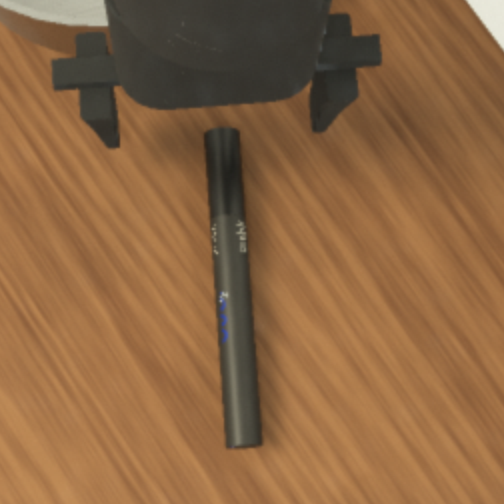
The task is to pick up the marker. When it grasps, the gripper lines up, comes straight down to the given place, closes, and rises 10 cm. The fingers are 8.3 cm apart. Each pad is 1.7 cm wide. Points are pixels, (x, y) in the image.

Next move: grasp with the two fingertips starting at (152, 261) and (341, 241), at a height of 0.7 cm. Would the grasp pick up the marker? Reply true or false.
true
